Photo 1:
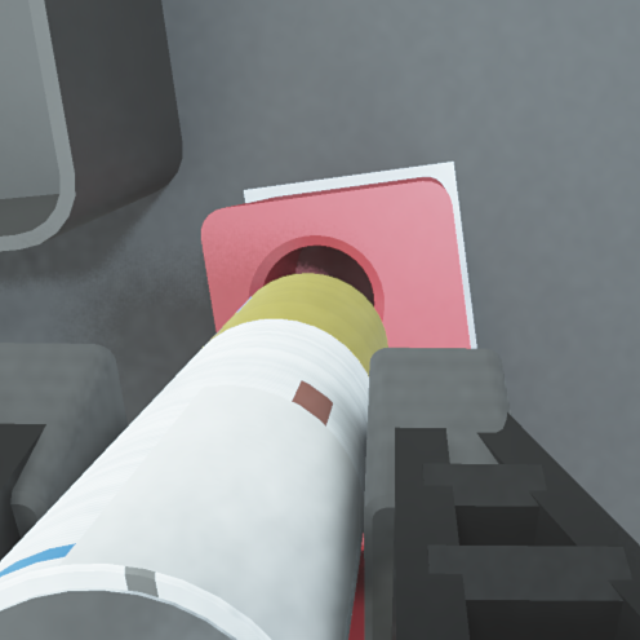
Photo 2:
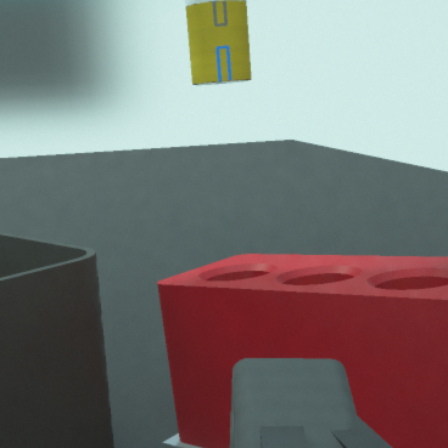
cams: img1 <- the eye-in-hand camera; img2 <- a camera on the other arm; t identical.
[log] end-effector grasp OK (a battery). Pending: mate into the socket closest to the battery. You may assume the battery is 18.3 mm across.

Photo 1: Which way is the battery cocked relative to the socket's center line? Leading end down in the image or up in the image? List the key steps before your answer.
Leading end at (309, 350)
50 mm back along its center line: (199, 580)
If it were straight, that would be at (190, 537)
The difference has a component of 43.1 px down in the image
At about 16.34 px/mm, that's 43.1 / 16.34 = 2.6 mm
Its rear end leans asin(2.6 / 50) = 3° that way, so its leading end points up in the image
Answer: up

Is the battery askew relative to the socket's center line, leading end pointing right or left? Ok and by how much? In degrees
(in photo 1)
0°

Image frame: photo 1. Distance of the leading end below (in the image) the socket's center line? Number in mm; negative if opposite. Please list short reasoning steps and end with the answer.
Leading end at (309, 350), socket at (316, 303)
Gap along the axis ≈ 57.9 mm
Pushed straight in, it lands at (353, 281)
Its miss has a component of 22.3 px up in the image
Scale that way ≈ 5.42 px/mm
Offset = 22.3 / 5.42 = 4.1 mm
Answer: -4.1
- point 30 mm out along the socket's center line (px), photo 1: (290, 336)
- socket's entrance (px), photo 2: (237, 271)
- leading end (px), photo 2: (222, 83)
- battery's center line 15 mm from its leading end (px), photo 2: (218, 31)
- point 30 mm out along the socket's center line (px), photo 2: (225, 176)
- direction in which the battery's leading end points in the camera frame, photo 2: [0.08, 0.97, 0.25]
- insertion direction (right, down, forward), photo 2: [0.12, 0.97, 0.21]
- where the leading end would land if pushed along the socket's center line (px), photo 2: (243, 266)

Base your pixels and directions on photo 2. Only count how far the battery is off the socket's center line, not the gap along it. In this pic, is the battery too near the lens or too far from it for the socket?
Too far

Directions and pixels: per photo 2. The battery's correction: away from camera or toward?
Toward the camera.

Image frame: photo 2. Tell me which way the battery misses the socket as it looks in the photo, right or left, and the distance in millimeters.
Right, 2.2 millimeters

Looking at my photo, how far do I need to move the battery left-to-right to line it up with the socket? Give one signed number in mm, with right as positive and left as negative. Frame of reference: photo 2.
-2.2 mm

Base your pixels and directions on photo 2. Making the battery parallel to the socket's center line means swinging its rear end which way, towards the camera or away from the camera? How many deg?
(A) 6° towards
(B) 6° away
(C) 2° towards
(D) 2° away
D

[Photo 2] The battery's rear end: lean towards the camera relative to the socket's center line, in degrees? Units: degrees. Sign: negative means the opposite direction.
2
